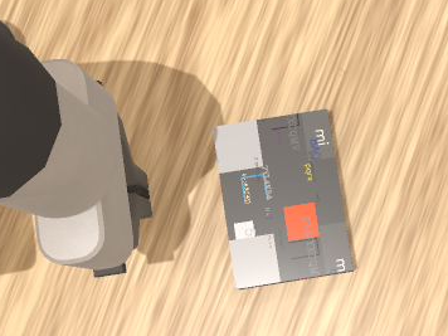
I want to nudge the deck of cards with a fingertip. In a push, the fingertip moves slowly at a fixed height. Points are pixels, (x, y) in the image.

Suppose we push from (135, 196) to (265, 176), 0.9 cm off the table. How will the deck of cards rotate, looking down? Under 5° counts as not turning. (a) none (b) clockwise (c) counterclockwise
b

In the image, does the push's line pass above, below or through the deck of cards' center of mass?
Above it

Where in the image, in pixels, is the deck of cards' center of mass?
(283, 199)

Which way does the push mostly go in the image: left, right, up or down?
right
